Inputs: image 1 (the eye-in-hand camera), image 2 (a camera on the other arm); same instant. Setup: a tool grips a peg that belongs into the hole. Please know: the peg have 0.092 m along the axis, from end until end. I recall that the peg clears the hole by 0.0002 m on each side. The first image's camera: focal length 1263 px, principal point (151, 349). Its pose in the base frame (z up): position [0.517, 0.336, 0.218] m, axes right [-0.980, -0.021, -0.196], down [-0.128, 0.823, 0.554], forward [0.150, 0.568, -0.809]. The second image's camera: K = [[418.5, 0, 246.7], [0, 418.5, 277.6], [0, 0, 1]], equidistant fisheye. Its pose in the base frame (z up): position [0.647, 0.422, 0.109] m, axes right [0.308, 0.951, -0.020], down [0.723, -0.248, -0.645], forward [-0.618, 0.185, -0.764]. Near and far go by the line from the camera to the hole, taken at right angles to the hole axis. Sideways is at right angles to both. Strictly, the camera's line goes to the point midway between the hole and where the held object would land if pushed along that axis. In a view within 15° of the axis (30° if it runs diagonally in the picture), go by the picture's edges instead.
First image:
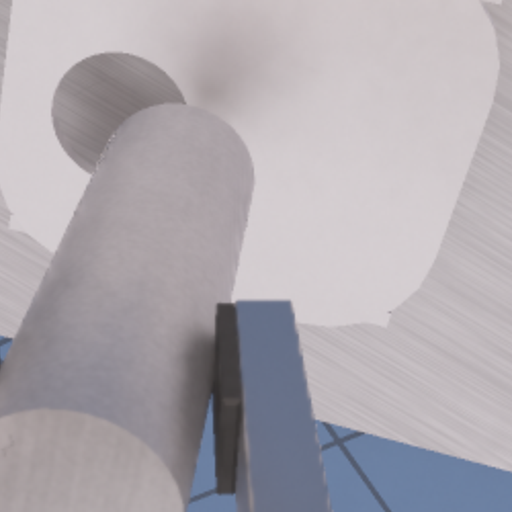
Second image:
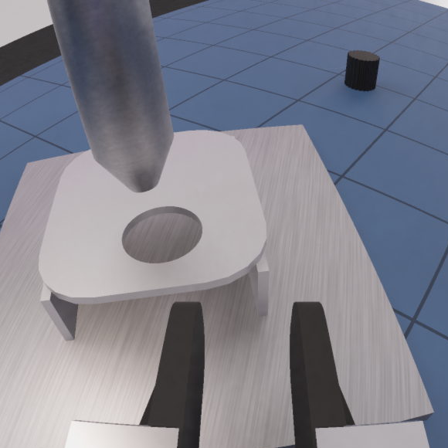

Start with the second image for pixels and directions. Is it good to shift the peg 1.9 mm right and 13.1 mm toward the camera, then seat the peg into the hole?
No. Swing the peg's tail end 2 degrees right and 2 degrees toward the camera, pivoting on its leading end. Then make that move, and push it straight in.

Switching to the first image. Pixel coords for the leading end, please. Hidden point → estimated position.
(189, 141)

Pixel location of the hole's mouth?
(120, 120)

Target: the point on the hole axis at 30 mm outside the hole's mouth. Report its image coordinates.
(75, 203)

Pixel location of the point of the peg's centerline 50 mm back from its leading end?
(137, 296)

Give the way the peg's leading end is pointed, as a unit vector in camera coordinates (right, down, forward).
[0.15, -0.52, 0.84]

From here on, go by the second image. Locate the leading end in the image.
(143, 183)

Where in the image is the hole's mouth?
(161, 232)

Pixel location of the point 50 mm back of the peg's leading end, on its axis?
(102, 16)

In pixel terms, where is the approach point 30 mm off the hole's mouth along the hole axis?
(142, 142)

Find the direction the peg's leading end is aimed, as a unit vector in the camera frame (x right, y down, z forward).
[0.07, 0.66, 0.75]

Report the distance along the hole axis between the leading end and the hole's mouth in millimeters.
8.9 mm

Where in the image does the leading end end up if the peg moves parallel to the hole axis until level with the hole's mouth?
(149, 206)

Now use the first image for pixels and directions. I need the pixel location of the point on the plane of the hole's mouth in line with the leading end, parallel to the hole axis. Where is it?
(198, 118)

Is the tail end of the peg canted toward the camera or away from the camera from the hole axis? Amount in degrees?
Toward, 3 degrees

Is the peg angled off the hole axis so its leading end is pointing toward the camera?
No
